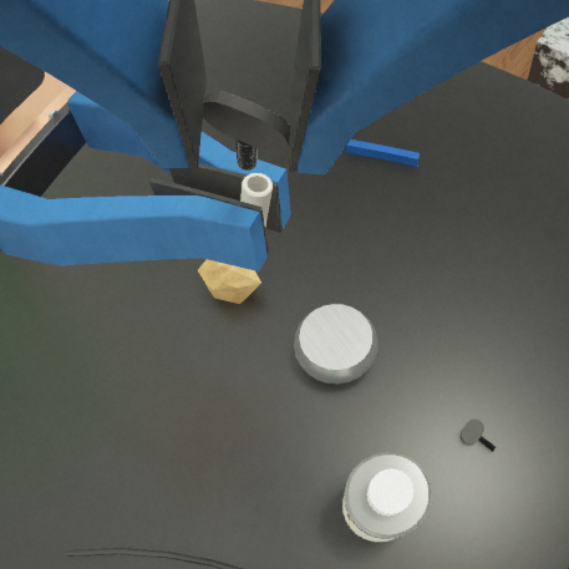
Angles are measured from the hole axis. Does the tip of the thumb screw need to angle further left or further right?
Further left
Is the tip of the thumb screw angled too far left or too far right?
Too far right
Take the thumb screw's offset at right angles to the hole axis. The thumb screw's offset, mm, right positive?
-3.3 mm
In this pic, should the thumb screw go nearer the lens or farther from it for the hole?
Farther
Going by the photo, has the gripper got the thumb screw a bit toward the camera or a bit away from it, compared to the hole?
A bit toward the camera, 0.9 mm.
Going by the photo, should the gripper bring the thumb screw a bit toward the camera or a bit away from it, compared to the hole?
A bit away from the camera, 0.9 mm.
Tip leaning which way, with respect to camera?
Away from the camera.
